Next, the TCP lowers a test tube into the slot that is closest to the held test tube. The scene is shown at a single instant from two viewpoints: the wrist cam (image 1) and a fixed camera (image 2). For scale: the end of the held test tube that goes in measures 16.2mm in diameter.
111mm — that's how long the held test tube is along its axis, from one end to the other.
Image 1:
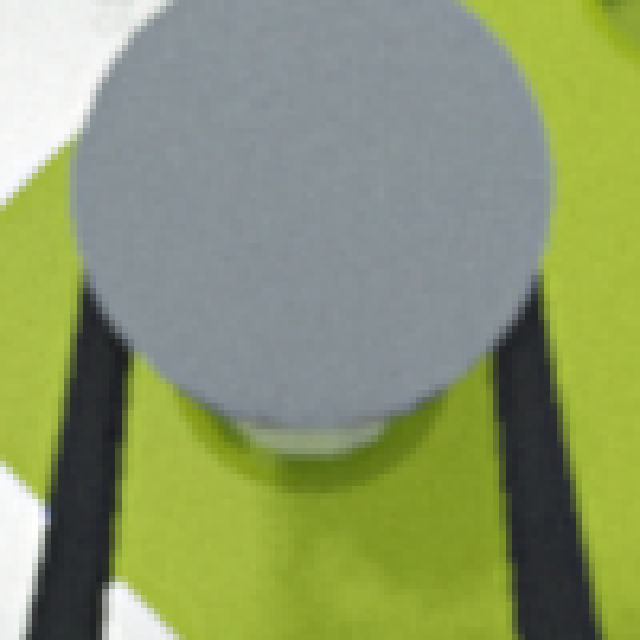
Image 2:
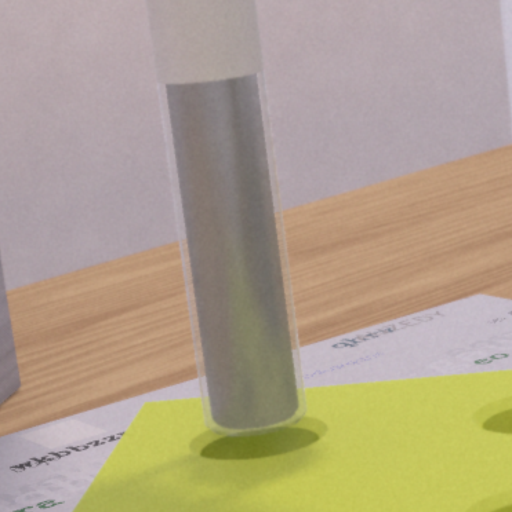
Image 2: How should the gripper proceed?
It's lined up and straight, so push it straight in.

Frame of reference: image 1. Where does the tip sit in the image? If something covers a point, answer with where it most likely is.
(311,351)

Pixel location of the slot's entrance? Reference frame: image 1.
(310,353)

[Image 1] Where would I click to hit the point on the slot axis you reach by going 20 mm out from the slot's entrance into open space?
(311,336)

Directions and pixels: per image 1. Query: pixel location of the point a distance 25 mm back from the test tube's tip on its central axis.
(311,329)

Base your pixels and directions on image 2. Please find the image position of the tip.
(256,421)

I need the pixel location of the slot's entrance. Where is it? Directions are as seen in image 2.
(258,436)

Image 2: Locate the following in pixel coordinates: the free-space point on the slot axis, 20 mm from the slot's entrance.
(242,315)

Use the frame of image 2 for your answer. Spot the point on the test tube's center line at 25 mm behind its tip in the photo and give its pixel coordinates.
(236,268)

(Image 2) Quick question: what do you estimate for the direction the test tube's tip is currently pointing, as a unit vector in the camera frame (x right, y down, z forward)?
[0.10, 0.97, 0.22]

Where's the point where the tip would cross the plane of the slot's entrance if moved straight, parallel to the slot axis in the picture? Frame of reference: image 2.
(258,436)

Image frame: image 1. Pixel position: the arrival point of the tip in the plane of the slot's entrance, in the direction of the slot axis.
(311,353)
